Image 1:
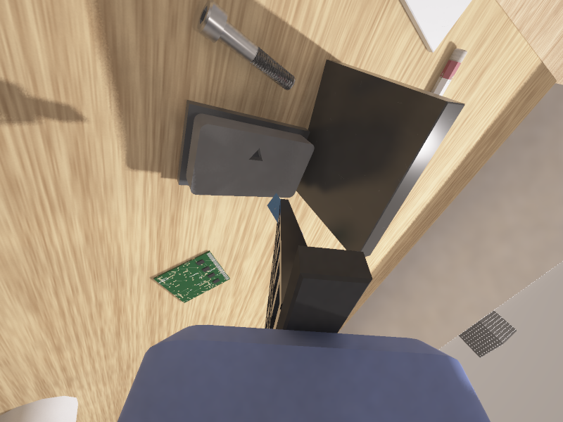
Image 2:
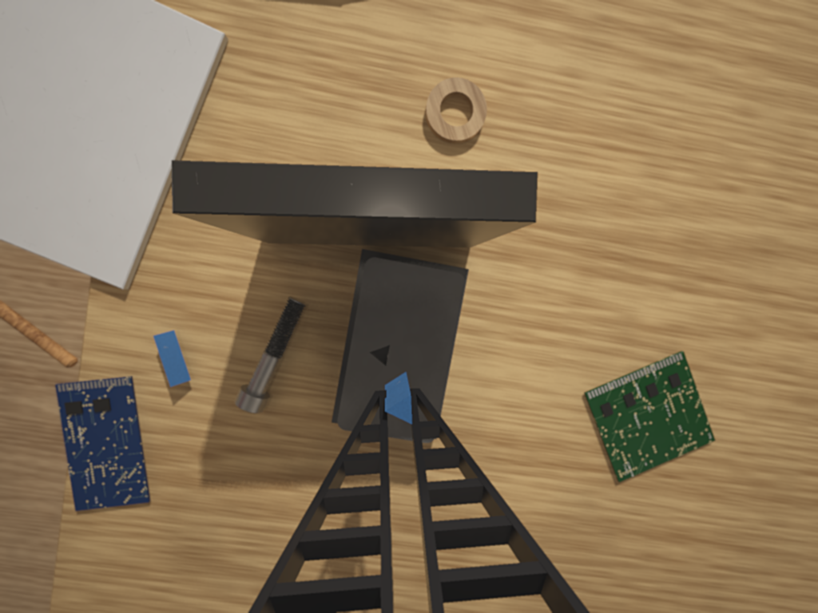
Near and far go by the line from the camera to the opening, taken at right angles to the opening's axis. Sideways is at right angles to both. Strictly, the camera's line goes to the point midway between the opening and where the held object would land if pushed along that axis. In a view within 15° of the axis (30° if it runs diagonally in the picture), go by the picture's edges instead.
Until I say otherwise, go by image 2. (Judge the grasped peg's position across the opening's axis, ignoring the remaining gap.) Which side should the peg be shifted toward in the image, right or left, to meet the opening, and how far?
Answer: Left, 7.1 mm
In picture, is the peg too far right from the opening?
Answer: Yes
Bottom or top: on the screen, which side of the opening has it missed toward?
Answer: bottom
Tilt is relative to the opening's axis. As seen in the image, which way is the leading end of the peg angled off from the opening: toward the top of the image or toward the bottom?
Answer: top
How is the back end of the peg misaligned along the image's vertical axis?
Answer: Tilted down
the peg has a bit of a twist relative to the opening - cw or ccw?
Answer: ccw
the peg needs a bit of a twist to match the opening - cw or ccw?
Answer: cw
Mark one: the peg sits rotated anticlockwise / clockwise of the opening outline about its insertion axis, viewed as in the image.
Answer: anticlockwise
